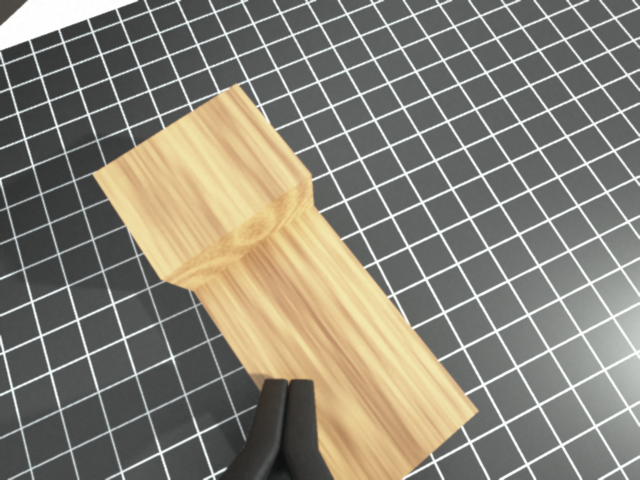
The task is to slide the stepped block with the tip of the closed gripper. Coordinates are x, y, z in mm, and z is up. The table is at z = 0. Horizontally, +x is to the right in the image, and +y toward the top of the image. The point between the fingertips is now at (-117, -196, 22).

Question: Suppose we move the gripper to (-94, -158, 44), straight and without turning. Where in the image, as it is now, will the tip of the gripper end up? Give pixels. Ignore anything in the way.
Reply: (368, 260)

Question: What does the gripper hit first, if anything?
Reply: Nothing
